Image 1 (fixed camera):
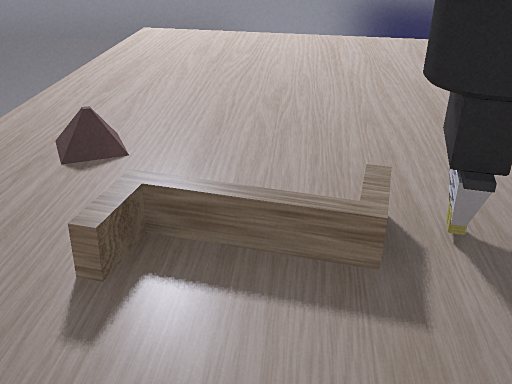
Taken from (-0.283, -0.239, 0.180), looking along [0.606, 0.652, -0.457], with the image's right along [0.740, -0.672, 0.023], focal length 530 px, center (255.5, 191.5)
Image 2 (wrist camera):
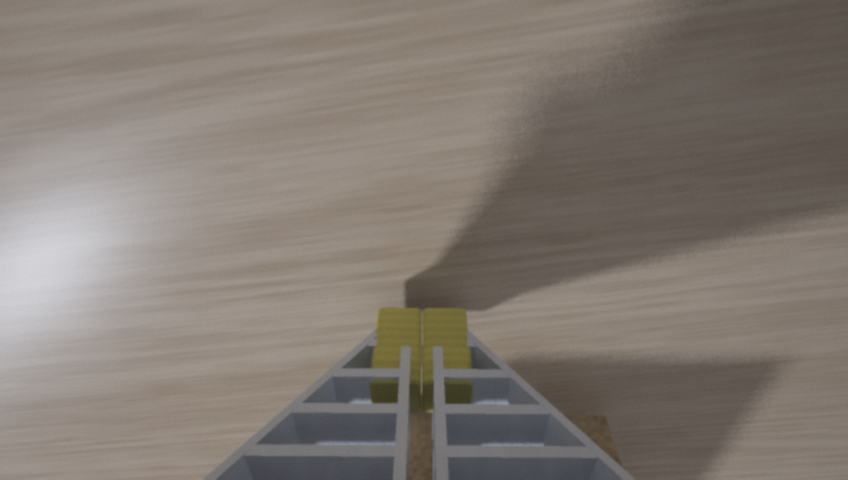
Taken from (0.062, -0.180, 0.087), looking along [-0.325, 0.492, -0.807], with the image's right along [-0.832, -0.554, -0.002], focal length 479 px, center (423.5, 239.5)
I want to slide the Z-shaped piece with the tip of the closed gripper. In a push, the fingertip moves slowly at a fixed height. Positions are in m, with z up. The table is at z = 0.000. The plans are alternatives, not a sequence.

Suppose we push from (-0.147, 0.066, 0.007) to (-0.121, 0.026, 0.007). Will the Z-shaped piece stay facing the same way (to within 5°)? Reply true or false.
true

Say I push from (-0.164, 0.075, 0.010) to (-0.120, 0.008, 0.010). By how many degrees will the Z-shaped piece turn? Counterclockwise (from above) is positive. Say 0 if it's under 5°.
0

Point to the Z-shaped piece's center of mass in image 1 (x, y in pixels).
(248, 217)

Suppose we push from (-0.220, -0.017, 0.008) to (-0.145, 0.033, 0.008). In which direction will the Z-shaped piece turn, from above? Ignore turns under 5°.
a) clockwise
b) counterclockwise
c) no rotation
a

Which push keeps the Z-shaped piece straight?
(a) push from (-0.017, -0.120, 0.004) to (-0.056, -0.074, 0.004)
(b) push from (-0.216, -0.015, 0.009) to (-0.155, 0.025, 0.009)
(a)

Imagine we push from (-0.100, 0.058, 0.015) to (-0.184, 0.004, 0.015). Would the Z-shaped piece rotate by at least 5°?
Yes.

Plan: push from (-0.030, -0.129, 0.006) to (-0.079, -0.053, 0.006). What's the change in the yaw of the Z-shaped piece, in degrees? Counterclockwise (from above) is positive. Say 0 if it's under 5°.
0

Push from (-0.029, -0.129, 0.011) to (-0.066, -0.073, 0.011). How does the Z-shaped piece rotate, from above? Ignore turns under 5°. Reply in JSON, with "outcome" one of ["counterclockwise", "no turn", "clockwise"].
{"outcome": "no turn"}

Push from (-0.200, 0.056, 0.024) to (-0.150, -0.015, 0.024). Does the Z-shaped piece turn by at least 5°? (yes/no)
yes

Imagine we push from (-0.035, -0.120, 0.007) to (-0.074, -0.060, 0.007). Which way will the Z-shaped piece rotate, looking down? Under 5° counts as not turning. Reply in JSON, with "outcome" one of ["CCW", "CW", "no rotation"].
{"outcome": "no rotation"}
